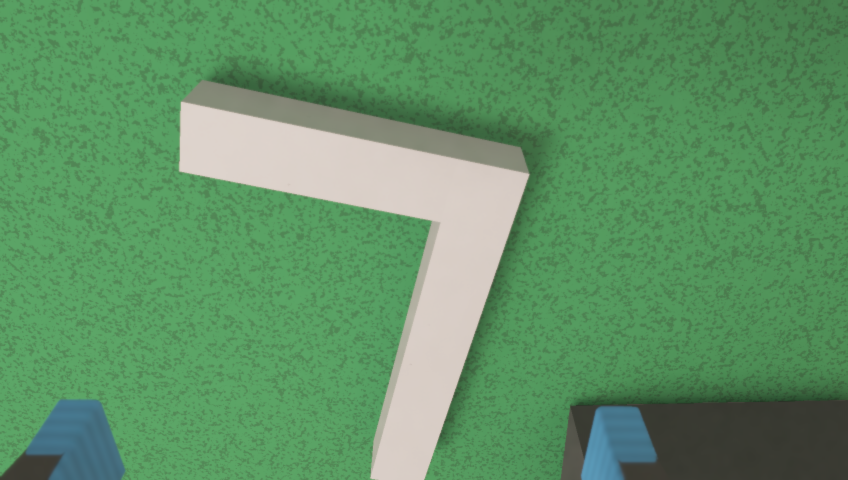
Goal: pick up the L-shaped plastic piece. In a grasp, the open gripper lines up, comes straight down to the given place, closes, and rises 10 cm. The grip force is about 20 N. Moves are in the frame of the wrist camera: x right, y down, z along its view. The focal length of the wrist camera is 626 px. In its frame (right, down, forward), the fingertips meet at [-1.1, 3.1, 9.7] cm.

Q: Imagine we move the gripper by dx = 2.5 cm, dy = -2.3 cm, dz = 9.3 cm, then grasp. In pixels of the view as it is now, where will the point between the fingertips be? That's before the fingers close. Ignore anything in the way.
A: [471, 266]

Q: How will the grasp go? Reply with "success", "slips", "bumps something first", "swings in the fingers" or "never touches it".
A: never touches it

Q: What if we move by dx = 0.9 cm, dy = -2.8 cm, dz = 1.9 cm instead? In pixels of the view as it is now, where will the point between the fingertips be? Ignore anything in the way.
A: [412, 255]

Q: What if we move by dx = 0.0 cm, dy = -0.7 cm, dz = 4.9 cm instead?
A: [376, 344]

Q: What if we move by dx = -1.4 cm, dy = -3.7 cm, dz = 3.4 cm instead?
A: [301, 209]

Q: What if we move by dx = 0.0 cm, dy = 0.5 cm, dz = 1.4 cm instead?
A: [361, 443]

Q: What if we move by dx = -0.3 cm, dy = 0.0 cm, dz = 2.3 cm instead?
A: [347, 401]
